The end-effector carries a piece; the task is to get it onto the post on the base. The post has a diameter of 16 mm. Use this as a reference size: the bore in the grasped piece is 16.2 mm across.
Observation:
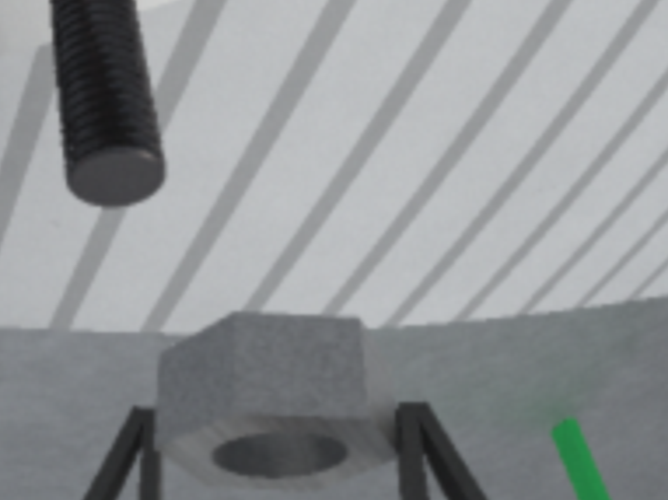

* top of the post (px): [117, 181]
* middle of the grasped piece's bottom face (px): [276, 360]
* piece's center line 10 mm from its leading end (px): [279, 430]
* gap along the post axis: 3.8 cm
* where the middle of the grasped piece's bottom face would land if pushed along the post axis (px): [220, 136]
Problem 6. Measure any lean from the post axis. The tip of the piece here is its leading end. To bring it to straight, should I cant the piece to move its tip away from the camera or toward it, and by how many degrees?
Tip toward the camera, 3°
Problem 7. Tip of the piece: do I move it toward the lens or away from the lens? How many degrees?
Toward the lens, 3°
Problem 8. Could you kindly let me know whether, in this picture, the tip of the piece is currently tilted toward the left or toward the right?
The tip is tilted toward the right.
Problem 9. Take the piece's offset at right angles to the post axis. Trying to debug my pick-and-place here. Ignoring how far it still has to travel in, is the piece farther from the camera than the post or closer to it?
Closer
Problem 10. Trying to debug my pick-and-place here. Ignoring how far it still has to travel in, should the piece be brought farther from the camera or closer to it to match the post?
Farther
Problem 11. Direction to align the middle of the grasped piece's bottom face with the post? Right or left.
left
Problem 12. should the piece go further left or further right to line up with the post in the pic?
further left
